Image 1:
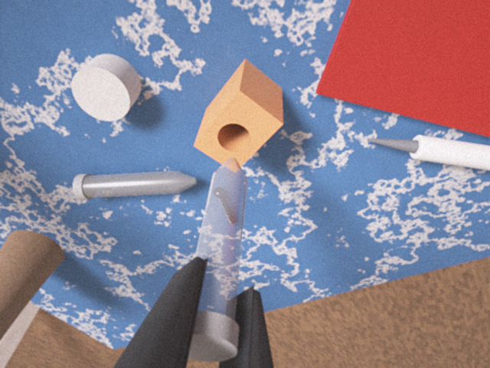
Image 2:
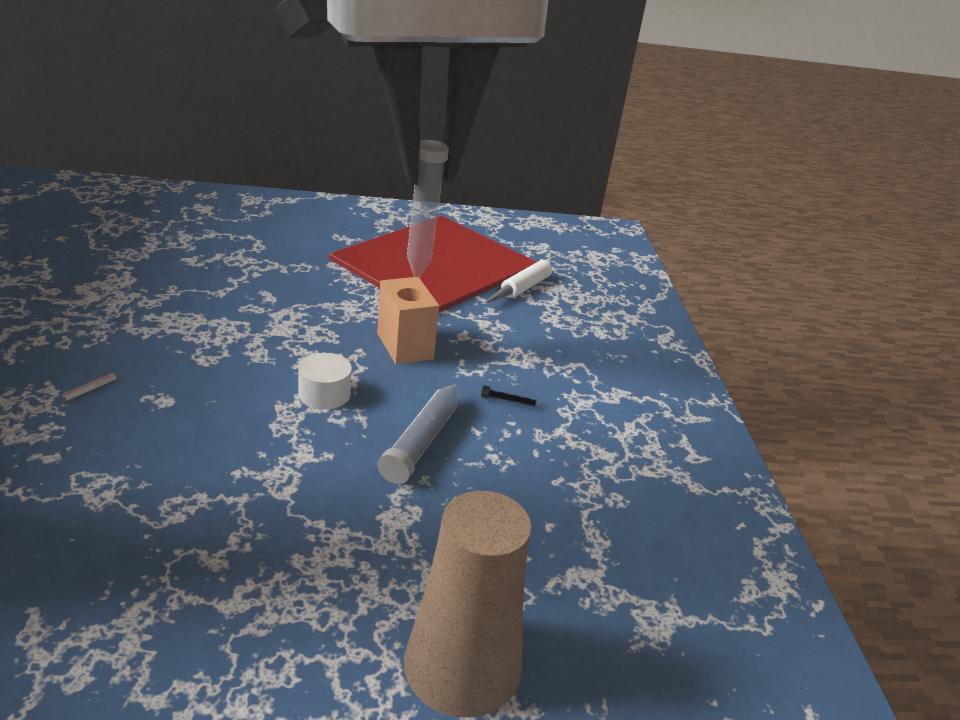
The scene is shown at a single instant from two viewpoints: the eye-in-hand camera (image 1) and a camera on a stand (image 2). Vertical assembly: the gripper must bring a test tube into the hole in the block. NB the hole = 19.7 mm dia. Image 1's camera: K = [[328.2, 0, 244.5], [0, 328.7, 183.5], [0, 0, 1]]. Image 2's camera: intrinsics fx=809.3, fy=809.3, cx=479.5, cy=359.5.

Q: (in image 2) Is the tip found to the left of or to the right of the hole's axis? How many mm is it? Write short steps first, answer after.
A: Tip at x=417, y=276, hole at x=410, y=294
Gap along the axis ≈ 16.8 mm
Pushed straight in, it lands at x=415, y=295
Its miss has a component of 5.3 px to the right
Scale that way ≈ 1.33 px/mm
Offset = 5.3 / 1.33 = 4.0 mm
So: Right, 4.0 mm
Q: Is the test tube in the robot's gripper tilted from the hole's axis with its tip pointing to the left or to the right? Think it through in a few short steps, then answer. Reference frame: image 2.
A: Tip at x=417, y=276
50 mm back along its center line: x=424, y=214
If it were straight, that would be at x=422, y=214
The difference has a component of 2.4 px to the right
At about 1.41 px/mm, that's 2.4 / 1.41 = 1.7 mm
Its back end leans asin(1.7 / 50) = 2° that way, so its tip points to the left
So: Left
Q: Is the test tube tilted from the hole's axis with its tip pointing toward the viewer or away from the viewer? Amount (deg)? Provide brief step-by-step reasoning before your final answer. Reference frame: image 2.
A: Tip at x=417, y=276
50 mm back along its center line: x=424, y=214
If it were straight, that would be at x=422, y=214
The difference has a component of 0.5 px toward the viewer
At about 0.58 px/mm, that's 0.5 / 0.58 = 0.9 mm
Its back end leans asin(0.9 / 50) = 1° that way, so its tip points away from the viewer
So: Away, 1°
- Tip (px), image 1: x=232, y=160
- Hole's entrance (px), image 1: x=234, y=138
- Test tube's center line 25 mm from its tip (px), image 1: x=228, y=191
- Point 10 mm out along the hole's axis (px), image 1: x=232, y=147
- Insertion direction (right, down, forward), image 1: [0.07, -0.64, 0.77]
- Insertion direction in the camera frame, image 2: [-0.12, 0.83, 0.55]
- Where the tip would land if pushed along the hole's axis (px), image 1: x=235, y=144
